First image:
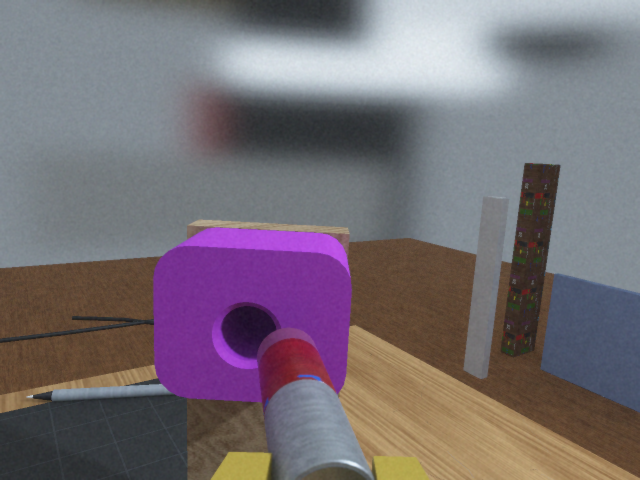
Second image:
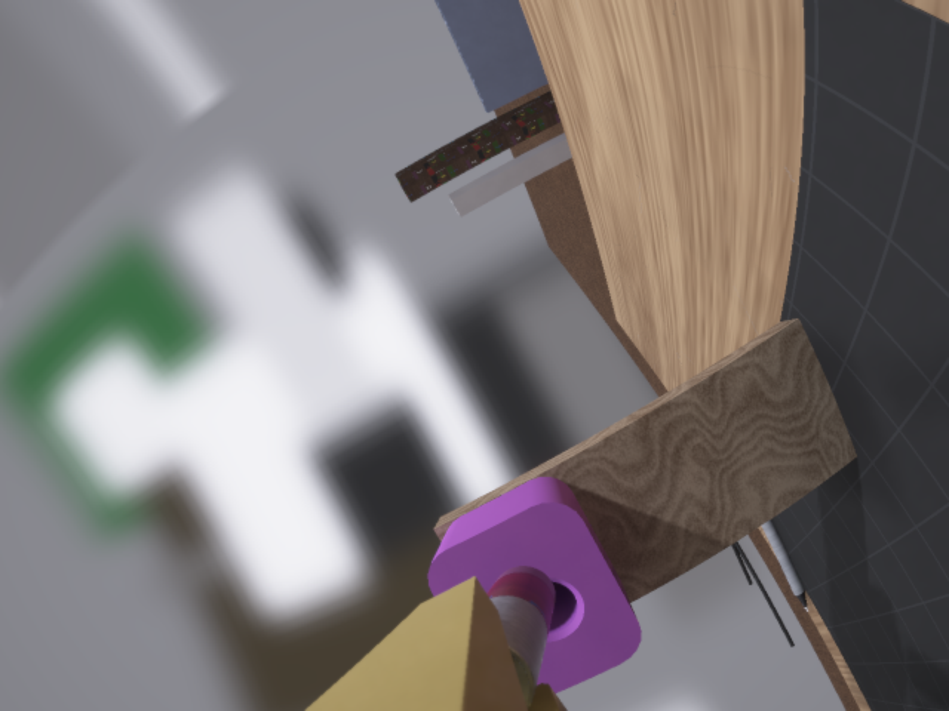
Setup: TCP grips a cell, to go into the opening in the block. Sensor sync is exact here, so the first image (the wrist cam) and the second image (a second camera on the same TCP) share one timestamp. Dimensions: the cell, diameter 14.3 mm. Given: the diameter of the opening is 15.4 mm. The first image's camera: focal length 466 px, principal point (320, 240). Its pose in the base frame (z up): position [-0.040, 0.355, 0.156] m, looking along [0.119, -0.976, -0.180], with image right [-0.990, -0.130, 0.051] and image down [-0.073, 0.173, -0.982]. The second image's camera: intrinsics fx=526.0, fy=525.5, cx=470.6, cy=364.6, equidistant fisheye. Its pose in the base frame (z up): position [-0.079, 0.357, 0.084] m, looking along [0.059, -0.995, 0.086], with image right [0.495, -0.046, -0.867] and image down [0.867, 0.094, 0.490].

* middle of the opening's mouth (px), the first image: (247, 336)
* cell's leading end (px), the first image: (287, 355)
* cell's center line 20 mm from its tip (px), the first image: (298, 397)
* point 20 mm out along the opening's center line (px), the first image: (231, 370)
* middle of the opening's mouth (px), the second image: (547, 611)
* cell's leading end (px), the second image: (523, 595)
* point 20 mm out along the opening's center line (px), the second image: (550, 650)
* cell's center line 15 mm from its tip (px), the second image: (515, 614)
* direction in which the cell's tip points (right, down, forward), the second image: [0.21, 0.17, 0.96]
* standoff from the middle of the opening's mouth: 12 mm
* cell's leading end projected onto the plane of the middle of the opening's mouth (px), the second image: (524, 576)
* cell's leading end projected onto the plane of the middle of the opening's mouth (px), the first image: (291, 336)
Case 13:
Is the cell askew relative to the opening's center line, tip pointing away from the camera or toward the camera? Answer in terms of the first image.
away
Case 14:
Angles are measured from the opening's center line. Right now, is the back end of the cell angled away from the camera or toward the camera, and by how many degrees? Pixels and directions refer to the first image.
Toward the camera, 3.8 degrees
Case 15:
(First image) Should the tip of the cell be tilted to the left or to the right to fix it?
The tip should be tilted to the right.
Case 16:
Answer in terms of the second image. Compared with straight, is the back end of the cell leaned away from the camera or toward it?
Toward the camera
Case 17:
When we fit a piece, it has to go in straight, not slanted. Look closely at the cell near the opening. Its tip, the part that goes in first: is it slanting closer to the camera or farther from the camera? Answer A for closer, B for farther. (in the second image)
B
